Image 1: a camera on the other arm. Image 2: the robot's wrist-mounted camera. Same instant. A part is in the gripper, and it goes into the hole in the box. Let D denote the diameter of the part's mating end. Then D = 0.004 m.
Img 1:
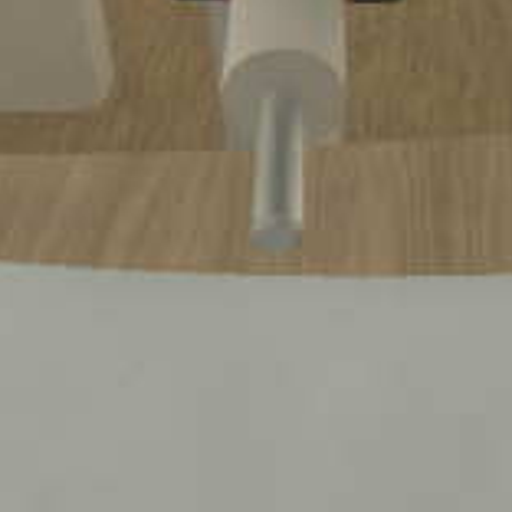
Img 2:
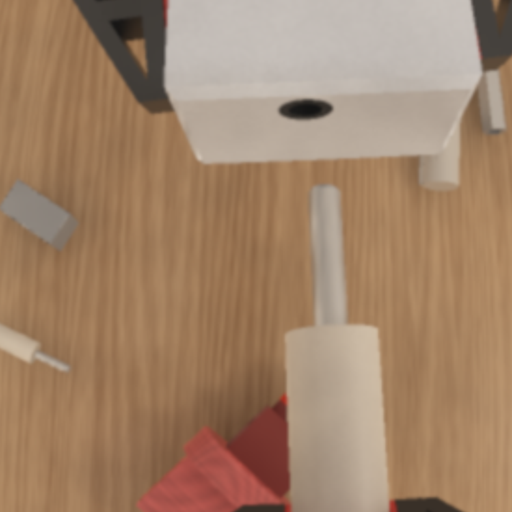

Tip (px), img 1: (277, 238)
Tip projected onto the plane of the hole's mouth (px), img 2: (319, 108)
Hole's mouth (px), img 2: (305, 109)
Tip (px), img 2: (323, 188)
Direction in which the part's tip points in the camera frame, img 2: [-0.04, -0.87, 0.49]
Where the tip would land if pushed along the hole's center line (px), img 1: (271, 330)
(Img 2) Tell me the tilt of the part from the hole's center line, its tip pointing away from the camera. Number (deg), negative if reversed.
5
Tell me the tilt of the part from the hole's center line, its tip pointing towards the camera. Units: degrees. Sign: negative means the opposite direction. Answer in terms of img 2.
-5
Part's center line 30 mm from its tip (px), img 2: (336, 436)
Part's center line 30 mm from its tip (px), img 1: (286, 26)
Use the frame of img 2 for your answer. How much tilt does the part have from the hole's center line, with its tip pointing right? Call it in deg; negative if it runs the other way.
0
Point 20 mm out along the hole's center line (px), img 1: (303, 172)
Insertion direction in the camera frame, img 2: [-0.04, -0.91, 0.41]
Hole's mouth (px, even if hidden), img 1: (298, 332)
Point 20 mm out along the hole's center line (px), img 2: (312, 264)
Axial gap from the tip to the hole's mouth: 11 mm
